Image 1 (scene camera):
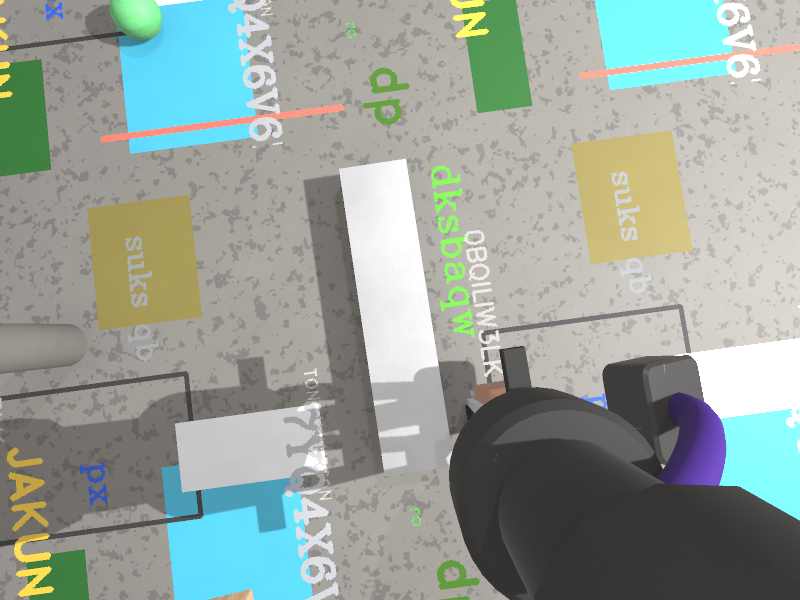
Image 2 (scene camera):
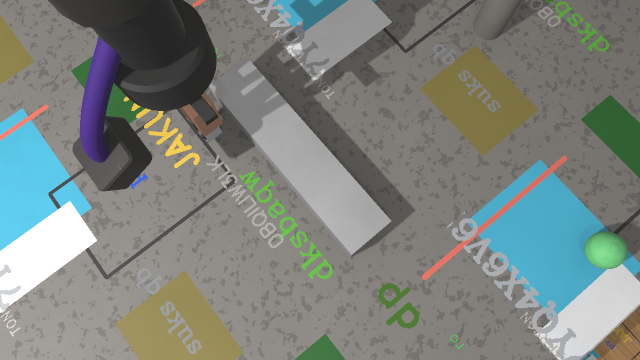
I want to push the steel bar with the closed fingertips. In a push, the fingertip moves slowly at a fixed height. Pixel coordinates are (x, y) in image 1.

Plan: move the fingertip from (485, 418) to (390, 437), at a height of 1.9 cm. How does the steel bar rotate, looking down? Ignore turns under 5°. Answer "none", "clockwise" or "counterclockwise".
clockwise
